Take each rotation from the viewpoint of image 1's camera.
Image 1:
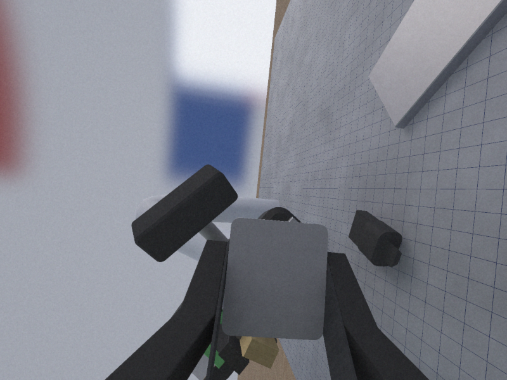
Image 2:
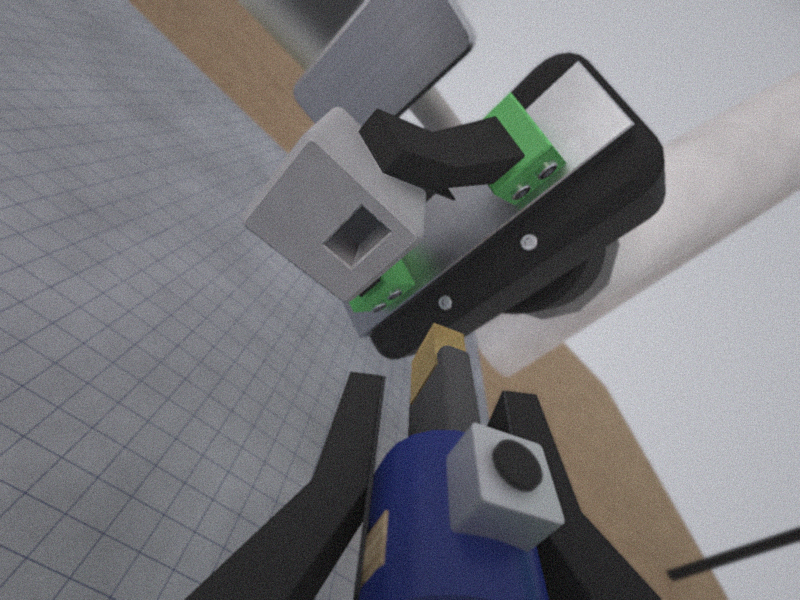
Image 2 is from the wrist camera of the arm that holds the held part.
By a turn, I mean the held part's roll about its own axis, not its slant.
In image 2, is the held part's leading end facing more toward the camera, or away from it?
away
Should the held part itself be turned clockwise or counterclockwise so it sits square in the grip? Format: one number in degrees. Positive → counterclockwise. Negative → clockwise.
-16
